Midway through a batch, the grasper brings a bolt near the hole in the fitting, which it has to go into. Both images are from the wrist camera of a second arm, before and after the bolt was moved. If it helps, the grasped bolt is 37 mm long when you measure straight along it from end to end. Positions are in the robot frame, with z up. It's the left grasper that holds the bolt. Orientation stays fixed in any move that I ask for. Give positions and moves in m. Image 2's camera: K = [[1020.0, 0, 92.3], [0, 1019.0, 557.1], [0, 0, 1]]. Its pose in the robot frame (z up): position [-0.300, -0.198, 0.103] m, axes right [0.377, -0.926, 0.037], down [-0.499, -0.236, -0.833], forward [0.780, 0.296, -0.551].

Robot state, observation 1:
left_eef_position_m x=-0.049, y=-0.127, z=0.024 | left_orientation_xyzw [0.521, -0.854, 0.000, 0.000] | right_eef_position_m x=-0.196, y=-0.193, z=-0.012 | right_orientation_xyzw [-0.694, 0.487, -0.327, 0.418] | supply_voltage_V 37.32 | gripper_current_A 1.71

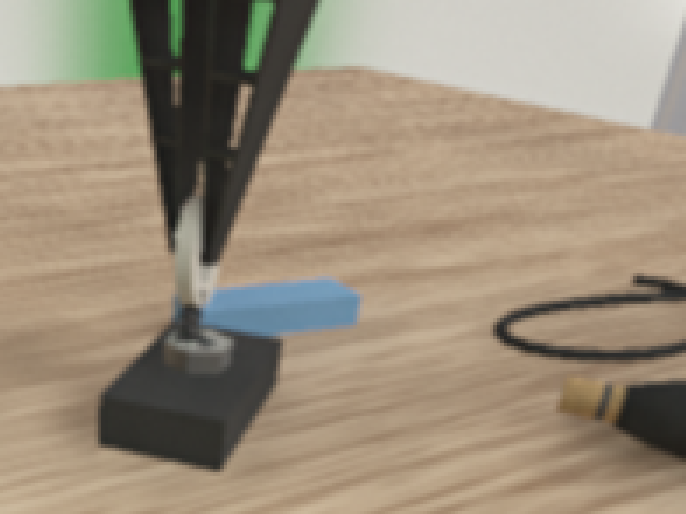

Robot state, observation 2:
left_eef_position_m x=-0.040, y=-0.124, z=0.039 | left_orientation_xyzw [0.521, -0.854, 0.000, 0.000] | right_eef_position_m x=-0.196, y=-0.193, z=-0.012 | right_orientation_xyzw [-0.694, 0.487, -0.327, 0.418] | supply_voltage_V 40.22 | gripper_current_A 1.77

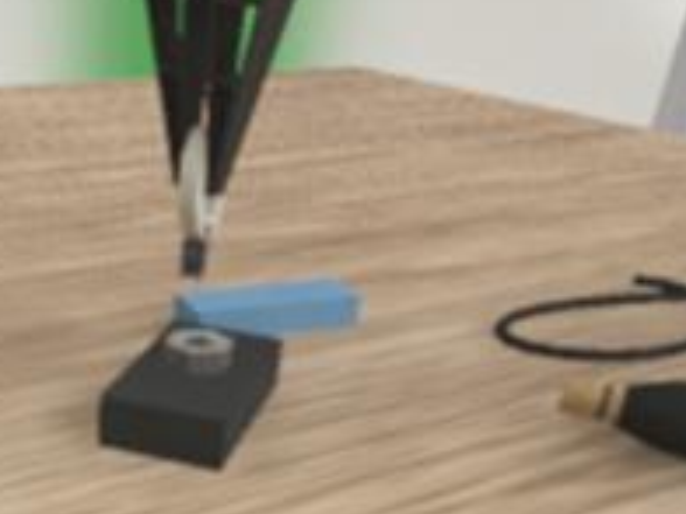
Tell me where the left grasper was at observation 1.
x=-0.049, y=-0.127, z=0.024
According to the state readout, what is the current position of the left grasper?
x=-0.040, y=-0.124, z=0.039
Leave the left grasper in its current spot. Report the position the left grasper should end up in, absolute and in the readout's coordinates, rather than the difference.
x=-0.040, y=-0.124, z=0.039
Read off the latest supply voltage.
40.22 V
